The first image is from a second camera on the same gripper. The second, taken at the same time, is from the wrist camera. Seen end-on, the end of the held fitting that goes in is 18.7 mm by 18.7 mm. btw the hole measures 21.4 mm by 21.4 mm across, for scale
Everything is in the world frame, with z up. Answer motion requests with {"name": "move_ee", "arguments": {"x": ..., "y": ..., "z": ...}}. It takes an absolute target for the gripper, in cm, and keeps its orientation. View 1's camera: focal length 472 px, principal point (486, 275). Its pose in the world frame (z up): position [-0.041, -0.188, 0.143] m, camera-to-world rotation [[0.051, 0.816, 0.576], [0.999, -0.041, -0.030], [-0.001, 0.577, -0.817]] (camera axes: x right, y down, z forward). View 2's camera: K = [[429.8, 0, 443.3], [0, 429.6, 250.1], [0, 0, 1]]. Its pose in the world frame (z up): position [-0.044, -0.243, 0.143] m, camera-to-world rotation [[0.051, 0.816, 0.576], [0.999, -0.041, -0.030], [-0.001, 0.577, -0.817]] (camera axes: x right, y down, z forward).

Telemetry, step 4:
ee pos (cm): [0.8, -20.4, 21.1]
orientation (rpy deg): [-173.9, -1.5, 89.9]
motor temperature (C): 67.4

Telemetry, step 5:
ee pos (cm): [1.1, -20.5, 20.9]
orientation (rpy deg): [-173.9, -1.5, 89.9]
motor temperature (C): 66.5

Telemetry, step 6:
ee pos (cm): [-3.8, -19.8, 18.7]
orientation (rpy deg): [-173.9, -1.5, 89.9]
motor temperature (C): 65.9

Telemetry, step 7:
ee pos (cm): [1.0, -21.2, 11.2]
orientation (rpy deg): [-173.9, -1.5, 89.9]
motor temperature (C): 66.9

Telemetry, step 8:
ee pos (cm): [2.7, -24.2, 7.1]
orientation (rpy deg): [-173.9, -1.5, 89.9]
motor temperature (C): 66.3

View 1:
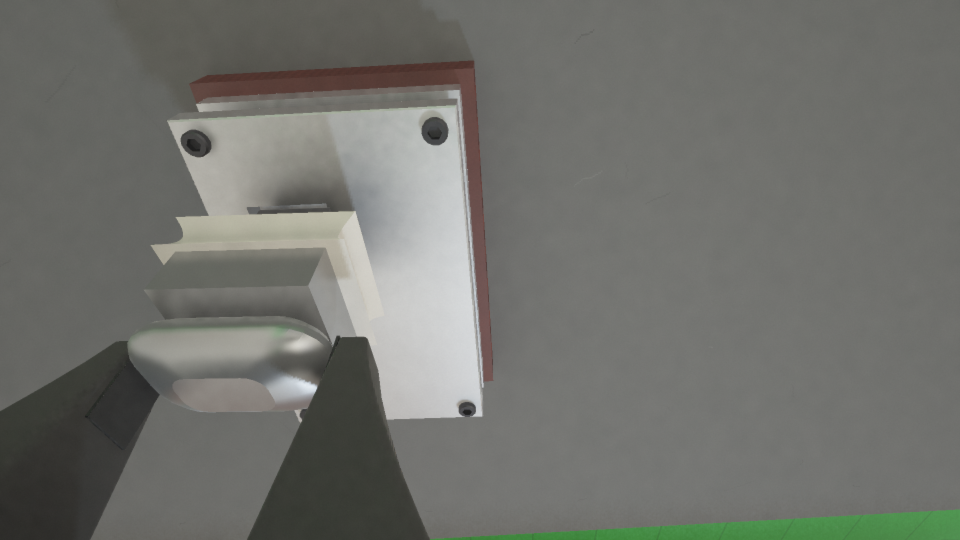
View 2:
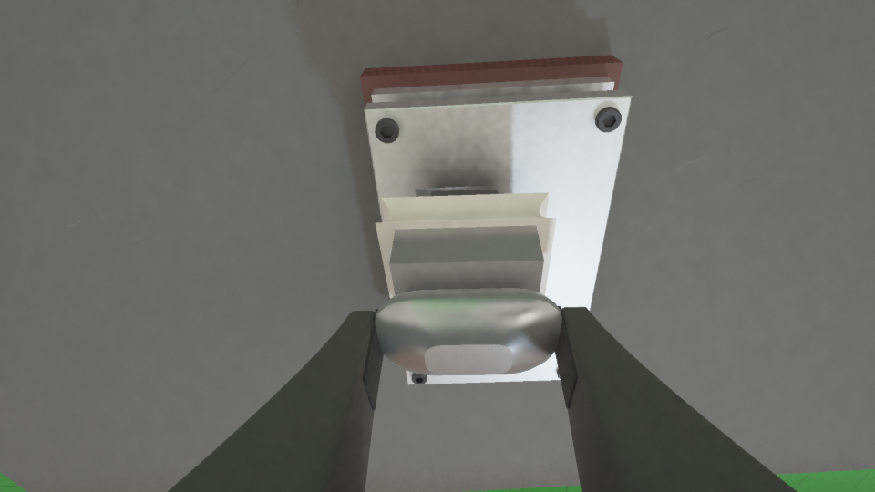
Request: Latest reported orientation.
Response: [-173.9, -1.5, 89.9]
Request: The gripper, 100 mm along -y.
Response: {"name": "move_ee", "arguments": {"x": 2.7, "y": -34.2, "z": 7.1}}
